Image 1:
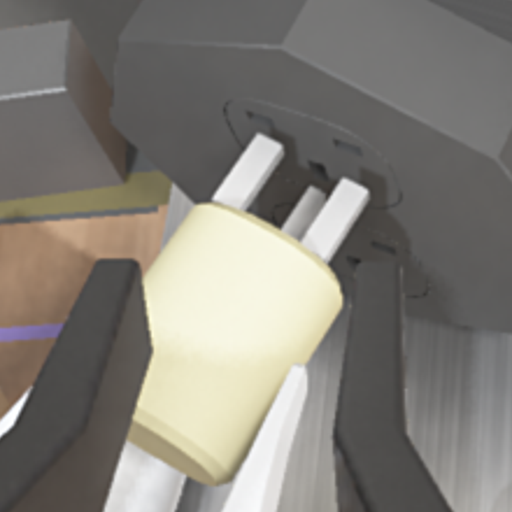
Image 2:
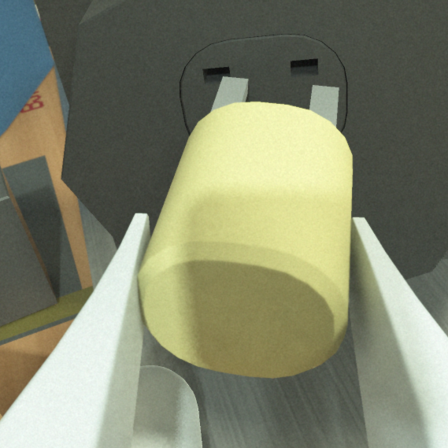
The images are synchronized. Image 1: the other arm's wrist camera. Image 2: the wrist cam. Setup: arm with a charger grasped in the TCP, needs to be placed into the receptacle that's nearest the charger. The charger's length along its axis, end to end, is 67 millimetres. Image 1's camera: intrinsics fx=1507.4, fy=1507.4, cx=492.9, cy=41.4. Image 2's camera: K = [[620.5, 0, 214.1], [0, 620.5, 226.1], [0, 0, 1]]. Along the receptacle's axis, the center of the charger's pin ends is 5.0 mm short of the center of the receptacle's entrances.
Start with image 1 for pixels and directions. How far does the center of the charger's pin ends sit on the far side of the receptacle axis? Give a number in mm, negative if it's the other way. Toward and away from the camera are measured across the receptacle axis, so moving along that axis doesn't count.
0.4
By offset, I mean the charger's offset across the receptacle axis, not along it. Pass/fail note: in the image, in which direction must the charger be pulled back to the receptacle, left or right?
Left
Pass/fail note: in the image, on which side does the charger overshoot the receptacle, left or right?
Right
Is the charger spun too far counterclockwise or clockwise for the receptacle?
Clockwise
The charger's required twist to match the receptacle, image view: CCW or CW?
CCW
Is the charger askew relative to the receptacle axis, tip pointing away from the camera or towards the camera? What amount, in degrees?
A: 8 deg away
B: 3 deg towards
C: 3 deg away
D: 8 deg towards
B
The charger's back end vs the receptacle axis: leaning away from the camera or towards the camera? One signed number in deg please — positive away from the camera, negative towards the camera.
3
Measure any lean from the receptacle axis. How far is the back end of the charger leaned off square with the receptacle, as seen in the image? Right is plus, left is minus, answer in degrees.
-5°
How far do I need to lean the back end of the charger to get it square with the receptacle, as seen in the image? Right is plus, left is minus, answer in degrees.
5°
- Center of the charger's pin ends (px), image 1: (317, 182)
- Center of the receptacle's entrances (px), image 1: (312, 155)
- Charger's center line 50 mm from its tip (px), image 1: (192, 370)
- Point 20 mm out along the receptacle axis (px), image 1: (272, 229)
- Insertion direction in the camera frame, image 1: [0.38, -0.78, 0.49]
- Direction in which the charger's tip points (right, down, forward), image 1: [0.48, -0.75, 0.45]
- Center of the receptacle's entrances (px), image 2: (263, 105)
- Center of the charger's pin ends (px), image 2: (277, 121)
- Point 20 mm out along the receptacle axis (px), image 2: (261, 148)
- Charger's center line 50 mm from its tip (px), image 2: (249, 258)
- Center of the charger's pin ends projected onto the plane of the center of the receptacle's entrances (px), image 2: (277, 110)
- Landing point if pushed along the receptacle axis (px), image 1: (327, 163)
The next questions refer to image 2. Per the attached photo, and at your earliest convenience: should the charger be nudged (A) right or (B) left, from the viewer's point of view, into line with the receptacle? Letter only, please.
B
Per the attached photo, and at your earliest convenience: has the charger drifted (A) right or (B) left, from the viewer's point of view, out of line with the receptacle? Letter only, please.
A
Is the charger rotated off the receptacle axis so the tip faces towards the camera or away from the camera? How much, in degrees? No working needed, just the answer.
Towards, 1 deg
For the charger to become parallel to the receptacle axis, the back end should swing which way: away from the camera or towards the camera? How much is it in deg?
Towards, 1 deg
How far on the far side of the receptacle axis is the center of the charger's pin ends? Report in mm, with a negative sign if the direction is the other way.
1.7
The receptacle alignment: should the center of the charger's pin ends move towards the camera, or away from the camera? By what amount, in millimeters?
Towards, 1.7 mm
